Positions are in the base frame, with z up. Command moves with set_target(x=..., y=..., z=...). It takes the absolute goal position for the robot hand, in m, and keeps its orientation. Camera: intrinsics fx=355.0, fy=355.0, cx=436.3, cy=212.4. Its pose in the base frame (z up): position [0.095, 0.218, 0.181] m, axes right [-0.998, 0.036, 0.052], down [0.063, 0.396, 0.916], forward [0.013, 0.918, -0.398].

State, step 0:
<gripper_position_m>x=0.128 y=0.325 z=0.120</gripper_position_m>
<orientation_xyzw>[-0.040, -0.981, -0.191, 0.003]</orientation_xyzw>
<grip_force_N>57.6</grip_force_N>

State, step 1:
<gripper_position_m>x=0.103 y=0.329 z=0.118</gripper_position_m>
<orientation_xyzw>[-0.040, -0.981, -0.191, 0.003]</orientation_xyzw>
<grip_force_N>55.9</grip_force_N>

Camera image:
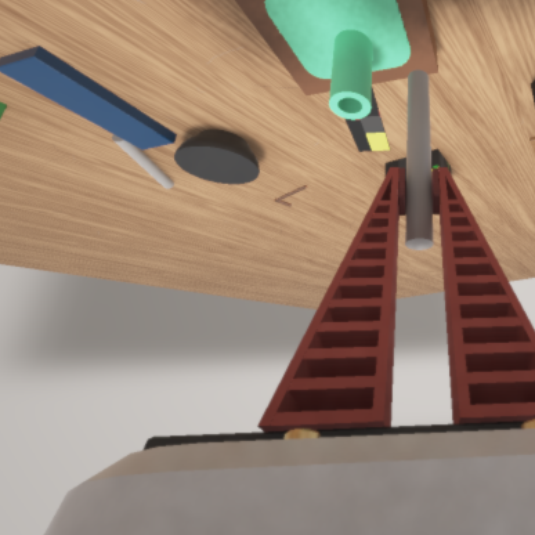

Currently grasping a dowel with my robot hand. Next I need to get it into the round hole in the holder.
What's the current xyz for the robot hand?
x=0.103 y=0.329 z=0.118
